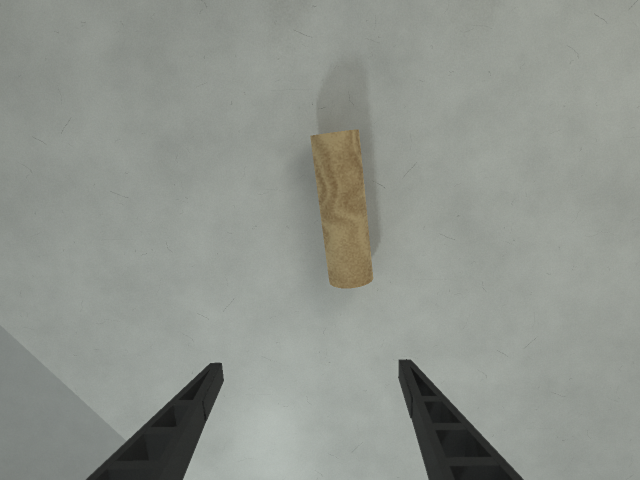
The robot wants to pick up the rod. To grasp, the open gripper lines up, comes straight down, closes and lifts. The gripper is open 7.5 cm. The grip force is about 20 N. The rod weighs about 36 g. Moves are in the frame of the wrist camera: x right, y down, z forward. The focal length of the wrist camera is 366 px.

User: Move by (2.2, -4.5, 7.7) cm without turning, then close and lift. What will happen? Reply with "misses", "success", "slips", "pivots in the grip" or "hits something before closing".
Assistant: success
